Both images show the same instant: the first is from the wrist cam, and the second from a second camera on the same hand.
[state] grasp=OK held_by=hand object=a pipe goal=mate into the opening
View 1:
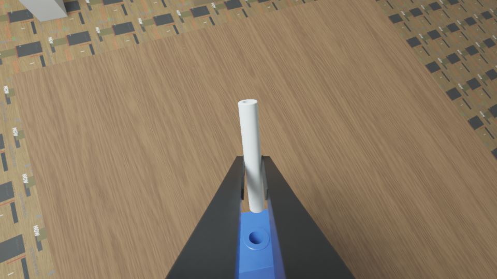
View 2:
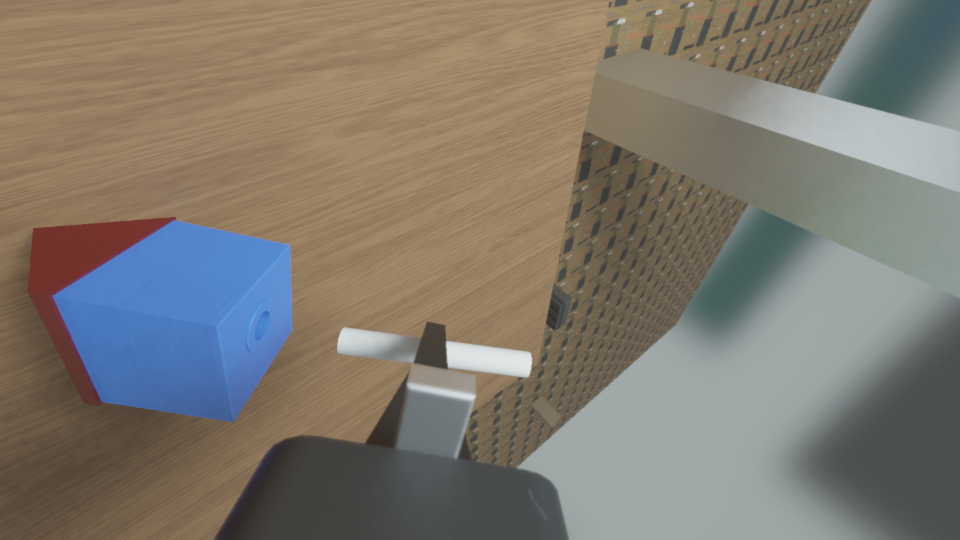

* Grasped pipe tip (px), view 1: (256, 207)
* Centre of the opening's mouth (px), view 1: (256, 237)
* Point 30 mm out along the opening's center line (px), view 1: (257, 207)
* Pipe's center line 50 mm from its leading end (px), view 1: (251, 143)
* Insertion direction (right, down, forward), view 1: [0.00, 0.91, 0.41]
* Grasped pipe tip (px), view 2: (341, 340)
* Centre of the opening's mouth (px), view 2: (262, 325)
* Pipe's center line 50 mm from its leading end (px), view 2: (467, 356)
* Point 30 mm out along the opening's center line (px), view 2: (341, 340)
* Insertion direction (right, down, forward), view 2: [-0.97, -0.21, -0.12]
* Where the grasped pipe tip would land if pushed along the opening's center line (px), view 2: (262, 325)
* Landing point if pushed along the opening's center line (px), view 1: (256, 237)

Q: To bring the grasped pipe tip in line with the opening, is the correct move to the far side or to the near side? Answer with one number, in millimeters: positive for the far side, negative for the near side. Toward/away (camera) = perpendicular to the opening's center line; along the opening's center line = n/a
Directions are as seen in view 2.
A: 0.0

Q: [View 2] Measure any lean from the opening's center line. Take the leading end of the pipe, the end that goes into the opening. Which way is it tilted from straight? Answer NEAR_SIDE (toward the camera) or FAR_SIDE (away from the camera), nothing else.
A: FAR_SIDE

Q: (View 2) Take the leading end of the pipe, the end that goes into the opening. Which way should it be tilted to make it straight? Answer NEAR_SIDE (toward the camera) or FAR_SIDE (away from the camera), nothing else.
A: NEAR_SIDE

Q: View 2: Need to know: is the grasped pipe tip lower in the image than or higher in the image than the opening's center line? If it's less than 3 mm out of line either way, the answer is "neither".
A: neither

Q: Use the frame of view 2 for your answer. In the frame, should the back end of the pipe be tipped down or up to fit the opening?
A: down

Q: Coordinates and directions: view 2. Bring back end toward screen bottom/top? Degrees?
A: Toward screen bottom, 3°

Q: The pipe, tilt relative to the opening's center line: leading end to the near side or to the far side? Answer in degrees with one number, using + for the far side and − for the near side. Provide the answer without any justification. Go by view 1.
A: 2

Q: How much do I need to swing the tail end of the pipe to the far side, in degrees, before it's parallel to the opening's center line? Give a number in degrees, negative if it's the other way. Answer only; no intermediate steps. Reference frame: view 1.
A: 2
